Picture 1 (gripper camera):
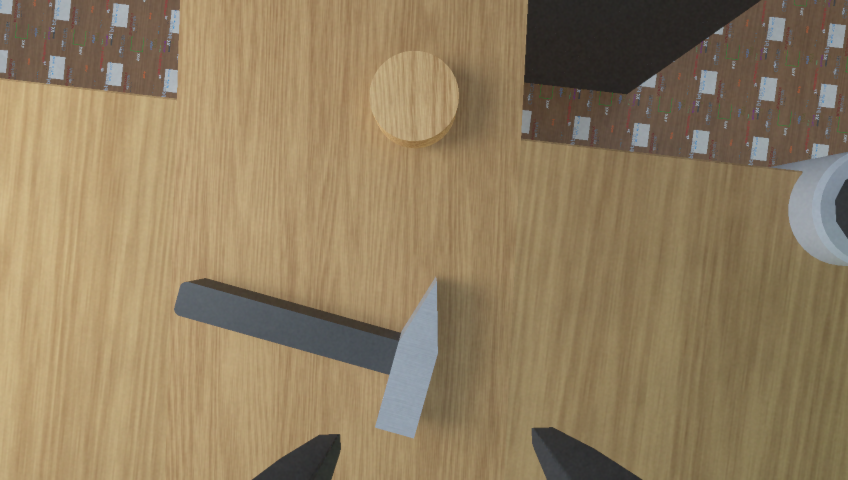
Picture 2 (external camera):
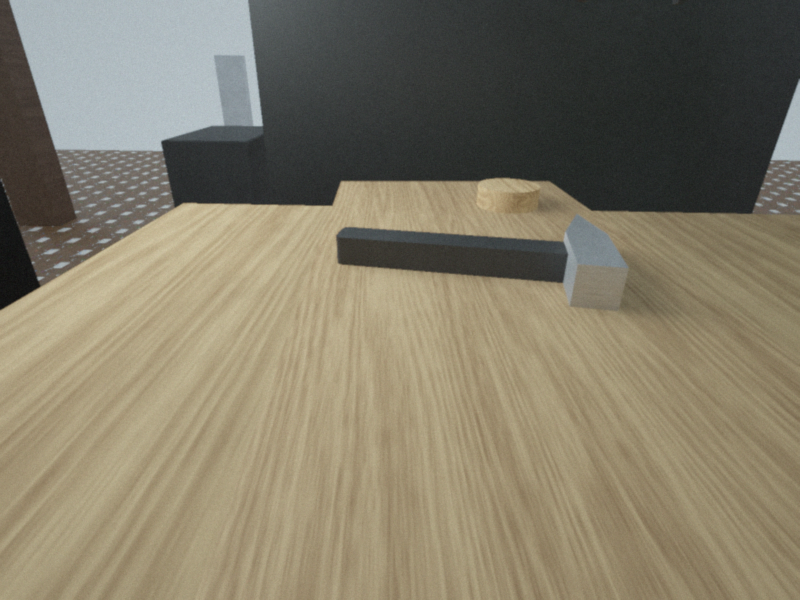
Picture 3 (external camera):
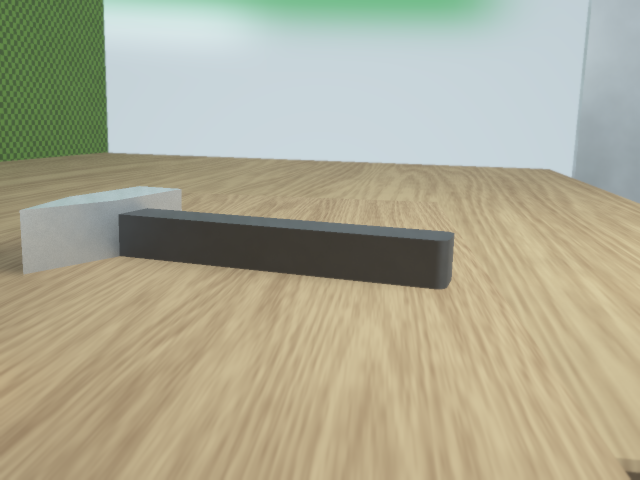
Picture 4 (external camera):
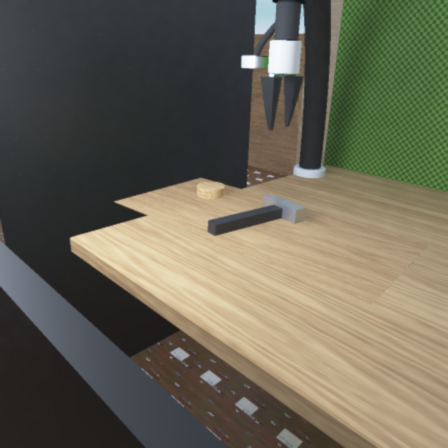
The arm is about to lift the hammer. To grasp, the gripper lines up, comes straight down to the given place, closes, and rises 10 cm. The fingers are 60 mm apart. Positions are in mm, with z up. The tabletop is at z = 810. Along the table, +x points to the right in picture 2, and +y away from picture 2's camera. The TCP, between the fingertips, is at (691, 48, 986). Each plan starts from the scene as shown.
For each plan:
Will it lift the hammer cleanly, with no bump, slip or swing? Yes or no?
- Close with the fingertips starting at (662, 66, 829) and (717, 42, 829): No
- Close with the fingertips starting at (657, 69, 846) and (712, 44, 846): No
